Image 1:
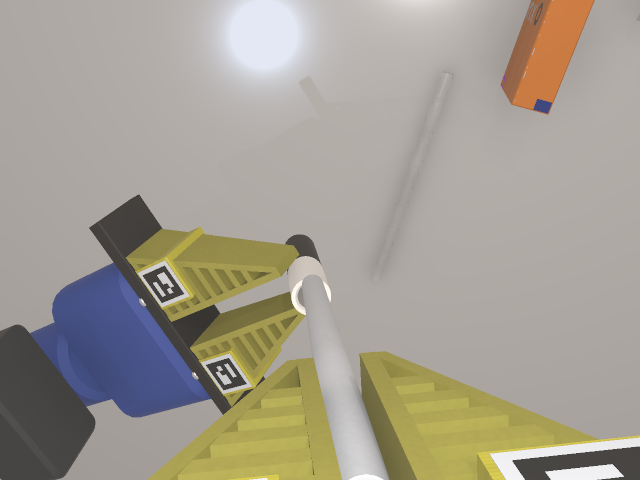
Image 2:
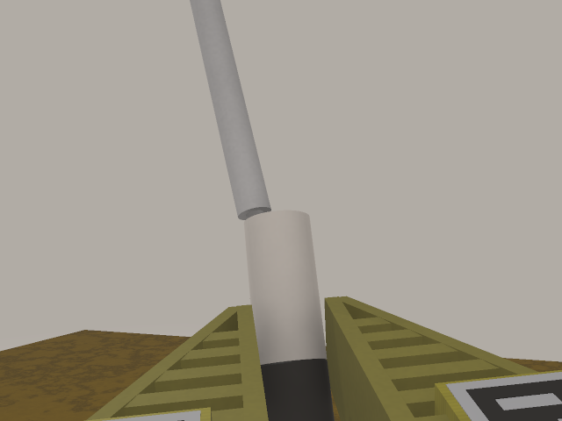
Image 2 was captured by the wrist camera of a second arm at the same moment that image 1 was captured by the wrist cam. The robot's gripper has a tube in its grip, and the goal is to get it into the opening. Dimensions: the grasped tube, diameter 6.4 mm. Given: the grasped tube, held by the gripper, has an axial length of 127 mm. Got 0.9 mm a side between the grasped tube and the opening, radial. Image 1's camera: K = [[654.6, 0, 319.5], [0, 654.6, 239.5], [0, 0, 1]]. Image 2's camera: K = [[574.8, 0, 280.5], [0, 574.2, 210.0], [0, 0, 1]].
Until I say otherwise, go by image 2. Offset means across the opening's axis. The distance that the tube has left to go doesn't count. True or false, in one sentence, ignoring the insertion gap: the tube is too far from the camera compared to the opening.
True, it is too far from the camera.

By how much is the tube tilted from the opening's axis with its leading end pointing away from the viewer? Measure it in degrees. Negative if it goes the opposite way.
-1

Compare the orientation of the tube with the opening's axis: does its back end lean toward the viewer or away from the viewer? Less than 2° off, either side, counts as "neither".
neither

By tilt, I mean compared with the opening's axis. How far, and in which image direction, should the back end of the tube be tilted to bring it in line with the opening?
7° to the right

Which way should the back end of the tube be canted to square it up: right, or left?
It should be canted right.
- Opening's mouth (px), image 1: [311, 296]
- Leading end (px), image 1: [312, 284]
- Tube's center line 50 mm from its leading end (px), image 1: [322, 325]
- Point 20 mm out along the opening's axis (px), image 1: [317, 320]
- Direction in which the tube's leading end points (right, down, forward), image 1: [-0.05, -0.11, 0.99]
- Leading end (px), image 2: [254, 213]
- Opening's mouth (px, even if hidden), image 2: [276, 220]
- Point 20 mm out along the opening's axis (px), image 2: [266, 121]
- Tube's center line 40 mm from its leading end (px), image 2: [213, 36]
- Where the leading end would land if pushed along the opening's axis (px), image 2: [255, 226]
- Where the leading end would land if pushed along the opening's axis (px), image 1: [311, 282]

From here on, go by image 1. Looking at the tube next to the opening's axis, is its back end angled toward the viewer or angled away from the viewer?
Toward

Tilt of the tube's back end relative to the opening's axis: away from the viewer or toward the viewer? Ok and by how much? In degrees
Toward, 8°

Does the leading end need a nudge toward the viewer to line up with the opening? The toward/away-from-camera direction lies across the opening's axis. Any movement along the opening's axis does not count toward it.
No

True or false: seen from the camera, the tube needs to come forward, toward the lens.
False
